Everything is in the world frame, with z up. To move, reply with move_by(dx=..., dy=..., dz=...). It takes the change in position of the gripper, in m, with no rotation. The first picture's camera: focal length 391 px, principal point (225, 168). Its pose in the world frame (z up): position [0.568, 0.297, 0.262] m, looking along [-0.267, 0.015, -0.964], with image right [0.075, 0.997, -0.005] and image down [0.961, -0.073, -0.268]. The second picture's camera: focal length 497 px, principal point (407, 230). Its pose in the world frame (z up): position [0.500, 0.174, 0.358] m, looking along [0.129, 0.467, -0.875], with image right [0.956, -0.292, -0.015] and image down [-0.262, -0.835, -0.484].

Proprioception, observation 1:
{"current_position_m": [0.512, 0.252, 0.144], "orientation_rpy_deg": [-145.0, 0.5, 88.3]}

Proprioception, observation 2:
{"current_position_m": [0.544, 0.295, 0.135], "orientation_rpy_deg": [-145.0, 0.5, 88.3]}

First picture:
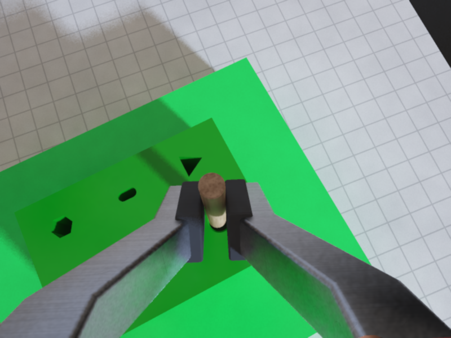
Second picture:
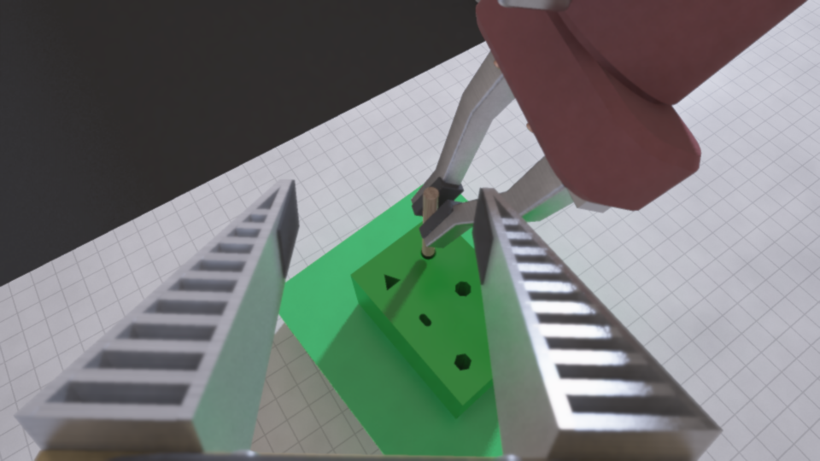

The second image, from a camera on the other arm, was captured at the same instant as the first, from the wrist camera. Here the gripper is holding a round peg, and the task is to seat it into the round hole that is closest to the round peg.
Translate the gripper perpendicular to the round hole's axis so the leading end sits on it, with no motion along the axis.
move_by(dx=0.000, dy=0.001, dz=0.000)
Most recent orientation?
[-145.0, 0.5, 88.3]
